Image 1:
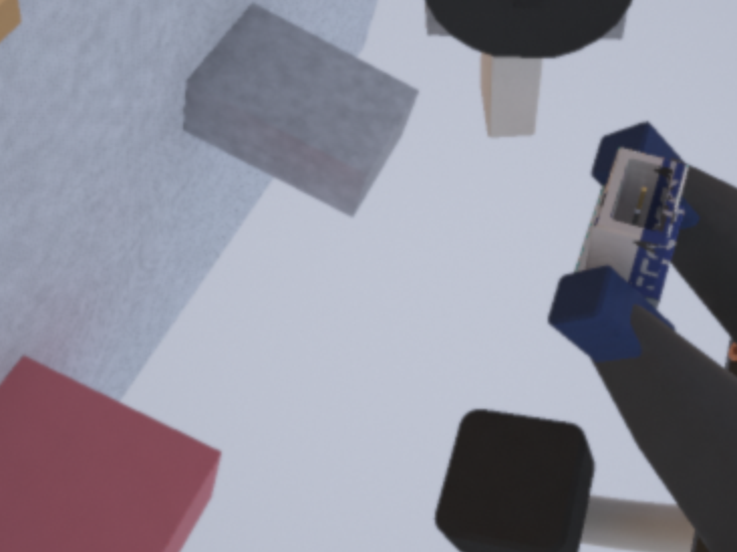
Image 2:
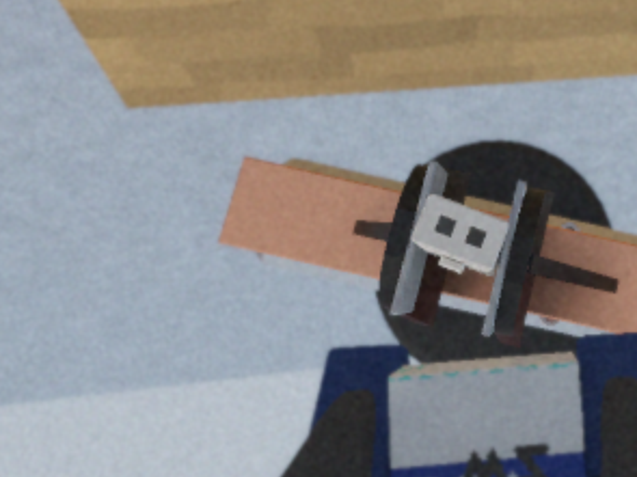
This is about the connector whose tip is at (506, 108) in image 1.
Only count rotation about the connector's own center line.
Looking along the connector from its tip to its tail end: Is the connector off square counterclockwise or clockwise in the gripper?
Clockwise
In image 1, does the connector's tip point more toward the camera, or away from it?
Away
